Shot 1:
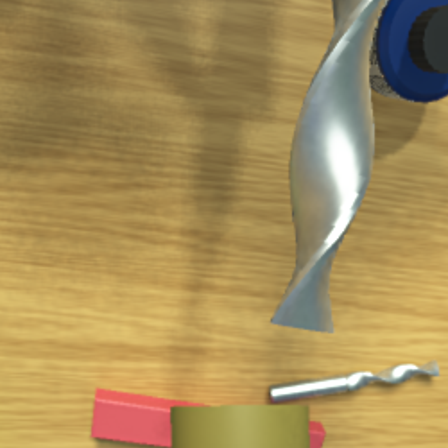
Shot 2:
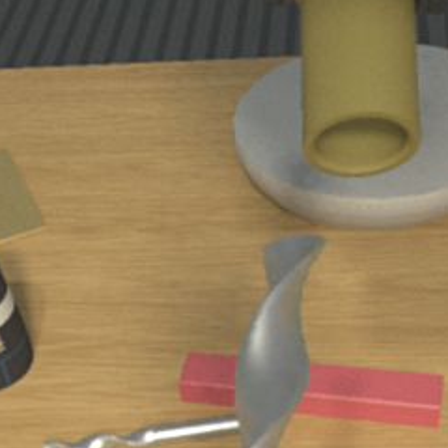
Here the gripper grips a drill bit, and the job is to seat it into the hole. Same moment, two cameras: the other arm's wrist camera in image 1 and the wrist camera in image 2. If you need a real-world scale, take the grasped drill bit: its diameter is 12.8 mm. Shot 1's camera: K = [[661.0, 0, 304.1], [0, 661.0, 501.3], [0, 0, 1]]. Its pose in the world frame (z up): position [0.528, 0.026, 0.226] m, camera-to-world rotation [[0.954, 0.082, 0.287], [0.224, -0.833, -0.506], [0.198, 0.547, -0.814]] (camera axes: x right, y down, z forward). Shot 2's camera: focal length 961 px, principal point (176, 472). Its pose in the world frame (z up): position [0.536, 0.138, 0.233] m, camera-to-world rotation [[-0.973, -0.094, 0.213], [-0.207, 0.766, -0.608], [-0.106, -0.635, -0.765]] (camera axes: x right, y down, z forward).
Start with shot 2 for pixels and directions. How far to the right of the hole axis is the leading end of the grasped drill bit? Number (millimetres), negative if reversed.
-12.2
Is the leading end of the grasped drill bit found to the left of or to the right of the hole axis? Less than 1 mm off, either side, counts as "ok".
Left
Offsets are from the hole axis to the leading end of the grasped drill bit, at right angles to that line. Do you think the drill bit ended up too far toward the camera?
No
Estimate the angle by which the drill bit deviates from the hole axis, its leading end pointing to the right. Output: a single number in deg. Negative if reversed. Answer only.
7.8
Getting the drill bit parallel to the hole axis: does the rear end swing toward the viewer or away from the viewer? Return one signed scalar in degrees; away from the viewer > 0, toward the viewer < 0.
11.8
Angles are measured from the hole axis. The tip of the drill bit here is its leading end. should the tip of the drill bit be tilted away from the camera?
no
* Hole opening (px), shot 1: (240, 406)
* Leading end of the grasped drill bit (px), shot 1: (302, 328)
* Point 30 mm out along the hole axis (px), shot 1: (236, 190)
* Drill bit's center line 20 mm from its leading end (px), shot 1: (325, 196)
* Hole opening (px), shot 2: (361, 146)
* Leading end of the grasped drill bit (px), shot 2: (294, 245)
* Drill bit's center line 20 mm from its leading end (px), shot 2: (278, 338)
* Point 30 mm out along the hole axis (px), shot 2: (366, 307)
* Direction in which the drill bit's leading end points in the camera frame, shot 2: [0.18, -0.90, 0.40]
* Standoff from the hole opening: 12.7 mm
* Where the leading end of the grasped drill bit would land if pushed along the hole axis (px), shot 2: (293, 183)
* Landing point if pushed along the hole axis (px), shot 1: (303, 407)
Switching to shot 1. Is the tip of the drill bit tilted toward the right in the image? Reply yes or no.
no
